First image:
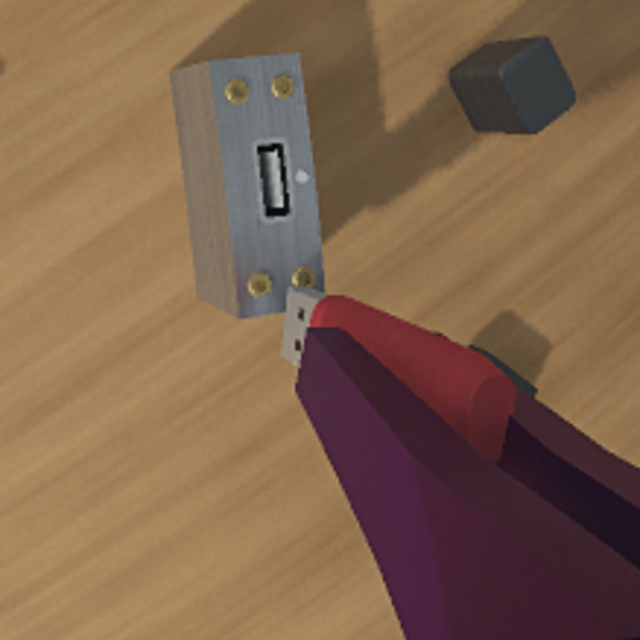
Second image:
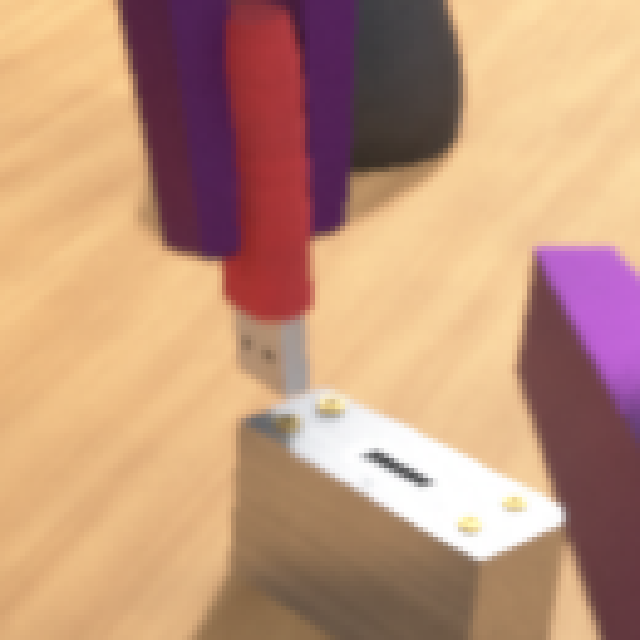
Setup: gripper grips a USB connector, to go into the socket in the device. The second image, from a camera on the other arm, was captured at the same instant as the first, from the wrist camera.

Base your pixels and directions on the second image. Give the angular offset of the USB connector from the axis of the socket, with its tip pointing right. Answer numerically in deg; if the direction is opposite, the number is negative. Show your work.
Tip at [274, 380]
50 mm back along its center line: [248, 34]
If it were straight, that would be at [298, 31]
The difference has a component of 49.2 px left
At about 7.89 px/mm, that's 49.2 / 7.89 = 6.2 mm
Its back end leans asin(6.2 / 50) = 7° that way, so its tip points right
Answer: +7
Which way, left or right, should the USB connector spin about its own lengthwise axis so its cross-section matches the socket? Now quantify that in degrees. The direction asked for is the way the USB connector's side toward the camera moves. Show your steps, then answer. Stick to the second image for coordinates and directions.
Across its tip, its midline runs from [260, 385] to [287, 375]
Matched to the socket, that would run from [262, 386] to [285, 374]
So it's rolled about 10° left
Answer: right, 10°
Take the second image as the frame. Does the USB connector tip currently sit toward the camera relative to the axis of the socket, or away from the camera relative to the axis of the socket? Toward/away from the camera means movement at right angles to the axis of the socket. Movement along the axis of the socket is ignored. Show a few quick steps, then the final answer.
The second image: tip at [274, 380], socket at [397, 469]
The first image: tip at [295, 321], socket at [274, 180]
Let g be the gap along the axis, d the offset away from the second image's camera, and s the offset to the right in the second image
s ≈ -17.5 mm
In the second image it looks 10.5 mm out along the axis: 0.87 g + 0.49 d + 0.02 s = 10.5
In the first image it looks 23.3 mm across the axis (down is positive): 0.81 d - 0.58 s = 23.3
Solving: g = 3.3 mm, d = 16.2 mm
Answer: away
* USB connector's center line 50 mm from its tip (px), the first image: [475, 414]
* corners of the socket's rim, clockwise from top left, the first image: [256, 145], [282, 142], [290, 214], [265, 218]
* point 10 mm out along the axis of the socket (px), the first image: [296, 182]
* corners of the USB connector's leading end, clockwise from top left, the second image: [237, 370], [263, 360], [312, 390], [284, 400]
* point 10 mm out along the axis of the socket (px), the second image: [404, 402]
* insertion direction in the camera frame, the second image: [0.01, 0.89, 0.46]
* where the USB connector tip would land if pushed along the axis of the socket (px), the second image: [272, 401]
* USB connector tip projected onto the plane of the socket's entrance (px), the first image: [287, 318]
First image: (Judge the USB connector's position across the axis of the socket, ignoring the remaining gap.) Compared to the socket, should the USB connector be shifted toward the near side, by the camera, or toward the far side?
Toward the near side, 8.8 mm.
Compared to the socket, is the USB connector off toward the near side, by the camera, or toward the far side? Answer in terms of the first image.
Toward the far side, 8.8 mm.
